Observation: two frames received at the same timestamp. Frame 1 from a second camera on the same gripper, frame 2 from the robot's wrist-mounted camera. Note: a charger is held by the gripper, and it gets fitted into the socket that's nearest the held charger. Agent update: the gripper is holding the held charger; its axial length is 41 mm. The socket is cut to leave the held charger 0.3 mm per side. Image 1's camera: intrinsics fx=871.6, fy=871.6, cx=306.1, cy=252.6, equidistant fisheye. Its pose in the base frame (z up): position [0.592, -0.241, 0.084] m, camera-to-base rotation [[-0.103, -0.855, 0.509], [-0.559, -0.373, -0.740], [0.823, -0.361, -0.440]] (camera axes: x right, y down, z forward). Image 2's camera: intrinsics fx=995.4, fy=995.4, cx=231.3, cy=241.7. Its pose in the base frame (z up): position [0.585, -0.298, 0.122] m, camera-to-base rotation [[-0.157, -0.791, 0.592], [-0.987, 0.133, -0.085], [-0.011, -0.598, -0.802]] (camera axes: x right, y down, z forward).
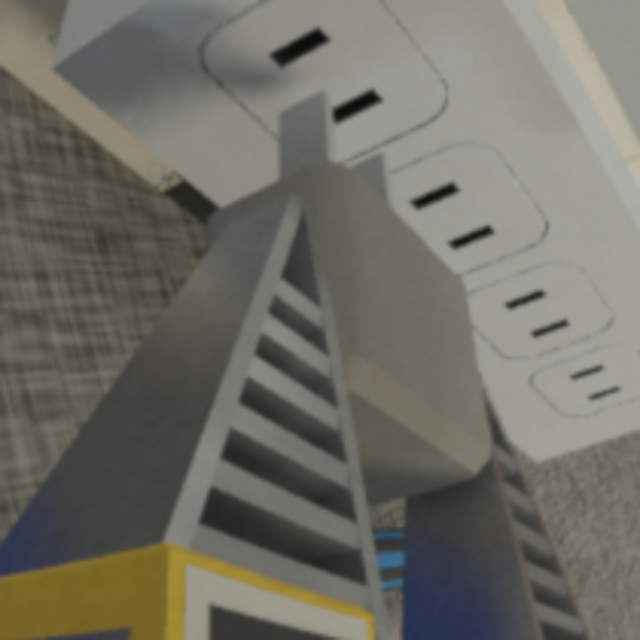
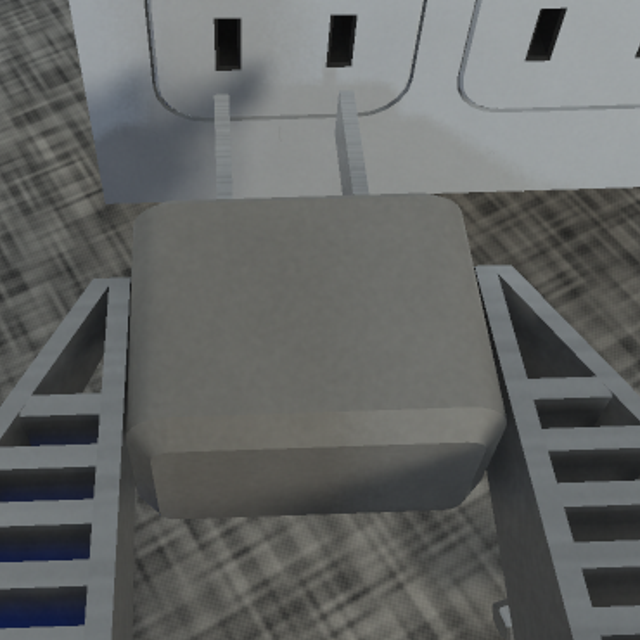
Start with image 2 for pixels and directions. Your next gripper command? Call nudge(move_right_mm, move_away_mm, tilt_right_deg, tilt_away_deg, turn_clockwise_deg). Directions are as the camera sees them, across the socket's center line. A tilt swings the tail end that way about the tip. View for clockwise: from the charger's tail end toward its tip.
nudge(0.9, 1.1, 0, 0, 0)
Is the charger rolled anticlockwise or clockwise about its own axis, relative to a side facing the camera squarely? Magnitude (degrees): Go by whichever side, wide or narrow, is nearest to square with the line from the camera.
5° clockwise
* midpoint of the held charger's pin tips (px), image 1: x=334, y=134
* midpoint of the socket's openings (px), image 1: x=327, y=78
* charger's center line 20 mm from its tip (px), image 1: x=344, y=271
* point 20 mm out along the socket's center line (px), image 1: x=336, y=195
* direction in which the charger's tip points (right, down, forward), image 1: [-0.03, -0.80, 0.60]
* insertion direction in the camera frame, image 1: [-0.03, -0.80, 0.60]
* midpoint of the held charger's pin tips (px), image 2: x=282, y=111
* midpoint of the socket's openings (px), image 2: x=284, y=43
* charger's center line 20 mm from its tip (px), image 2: x=296, y=268
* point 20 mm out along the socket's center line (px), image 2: x=297, y=179
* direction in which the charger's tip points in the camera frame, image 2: [-0.03, -0.80, 0.60]
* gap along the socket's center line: 12 mm
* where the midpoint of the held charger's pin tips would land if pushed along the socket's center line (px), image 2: x=276, y=36
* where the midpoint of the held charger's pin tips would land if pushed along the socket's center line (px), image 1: x=330, y=70
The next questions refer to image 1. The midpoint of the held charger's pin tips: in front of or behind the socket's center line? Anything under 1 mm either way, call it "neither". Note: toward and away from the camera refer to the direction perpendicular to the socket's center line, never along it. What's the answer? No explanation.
in front
